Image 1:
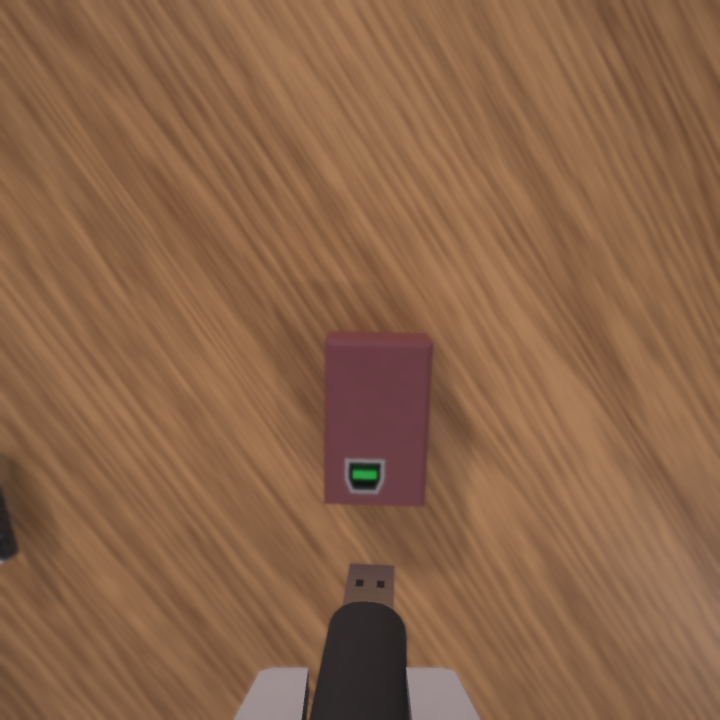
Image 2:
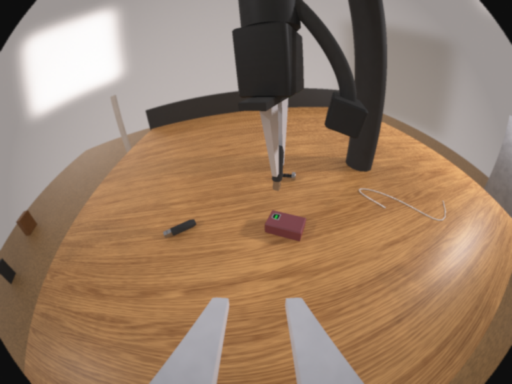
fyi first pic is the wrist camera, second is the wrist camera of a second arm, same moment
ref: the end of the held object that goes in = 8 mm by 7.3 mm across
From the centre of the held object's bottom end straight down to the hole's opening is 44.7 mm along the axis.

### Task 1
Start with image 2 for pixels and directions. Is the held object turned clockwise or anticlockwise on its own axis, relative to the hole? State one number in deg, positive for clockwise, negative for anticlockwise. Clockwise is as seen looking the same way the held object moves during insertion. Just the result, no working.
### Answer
-1

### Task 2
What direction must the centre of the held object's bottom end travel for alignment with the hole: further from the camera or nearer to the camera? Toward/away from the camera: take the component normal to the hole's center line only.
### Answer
further

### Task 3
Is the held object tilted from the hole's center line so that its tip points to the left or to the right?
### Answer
left

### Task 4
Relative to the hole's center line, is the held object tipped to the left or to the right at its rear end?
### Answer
right

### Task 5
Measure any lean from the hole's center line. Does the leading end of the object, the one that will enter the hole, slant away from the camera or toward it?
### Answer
toward

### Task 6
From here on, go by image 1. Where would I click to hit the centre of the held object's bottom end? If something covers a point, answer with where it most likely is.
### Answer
(372, 581)

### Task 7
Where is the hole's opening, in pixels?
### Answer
(364, 476)

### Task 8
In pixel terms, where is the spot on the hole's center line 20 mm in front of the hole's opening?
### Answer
(363, 514)

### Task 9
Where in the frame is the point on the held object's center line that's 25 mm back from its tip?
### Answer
(360, 704)

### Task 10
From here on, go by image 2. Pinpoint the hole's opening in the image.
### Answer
(276, 216)

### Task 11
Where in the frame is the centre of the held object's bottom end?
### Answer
(276, 188)

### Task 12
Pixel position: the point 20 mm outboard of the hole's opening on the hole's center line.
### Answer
(276, 204)

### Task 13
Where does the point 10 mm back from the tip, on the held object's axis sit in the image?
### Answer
(276, 180)

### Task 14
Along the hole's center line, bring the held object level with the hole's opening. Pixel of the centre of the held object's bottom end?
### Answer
(276, 217)

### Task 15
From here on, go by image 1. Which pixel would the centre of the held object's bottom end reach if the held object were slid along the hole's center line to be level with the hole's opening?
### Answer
(371, 473)
